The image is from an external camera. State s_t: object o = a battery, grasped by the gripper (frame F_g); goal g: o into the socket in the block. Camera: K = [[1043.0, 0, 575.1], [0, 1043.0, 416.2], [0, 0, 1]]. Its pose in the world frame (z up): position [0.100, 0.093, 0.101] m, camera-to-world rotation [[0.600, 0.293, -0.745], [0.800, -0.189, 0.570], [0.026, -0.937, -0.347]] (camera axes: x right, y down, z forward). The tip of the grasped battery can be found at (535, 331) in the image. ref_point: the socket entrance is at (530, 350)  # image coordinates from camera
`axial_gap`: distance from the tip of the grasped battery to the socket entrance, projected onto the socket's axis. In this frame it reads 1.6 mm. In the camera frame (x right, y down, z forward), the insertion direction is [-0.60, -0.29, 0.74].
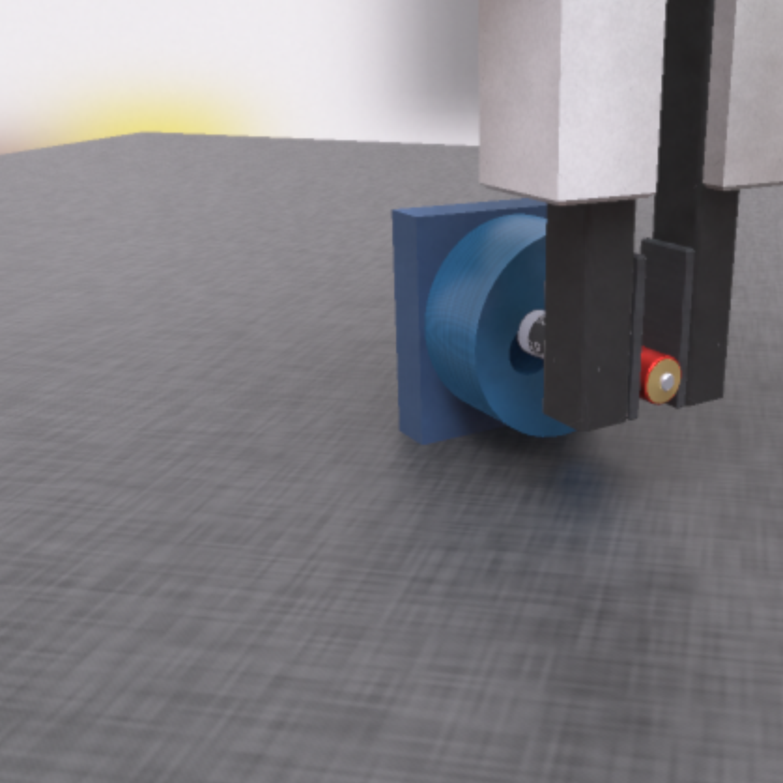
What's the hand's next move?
Tilt the battery's rear end 2 degrees toward the camera, pivoting on its tip. Shift the battery 5 mm down in the image and 2 mm away from the camera. Then guide it straight in.
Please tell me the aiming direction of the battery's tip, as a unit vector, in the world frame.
[-1.00, -0.04, 0.01]
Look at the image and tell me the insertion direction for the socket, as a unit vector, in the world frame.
[-1.00, 0.00, 0.00]
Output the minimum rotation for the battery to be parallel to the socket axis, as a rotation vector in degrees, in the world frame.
[0, -1, -2]
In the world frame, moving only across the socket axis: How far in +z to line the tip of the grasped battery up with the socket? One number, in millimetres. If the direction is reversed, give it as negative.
-5
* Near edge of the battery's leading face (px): (520, 325)
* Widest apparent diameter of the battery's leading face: 43 px
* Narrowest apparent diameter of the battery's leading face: 32 px
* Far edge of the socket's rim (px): (548, 358)
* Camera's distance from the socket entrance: 25.1 cm
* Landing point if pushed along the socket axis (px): (531, 329)
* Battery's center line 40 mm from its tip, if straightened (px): (644, 376)
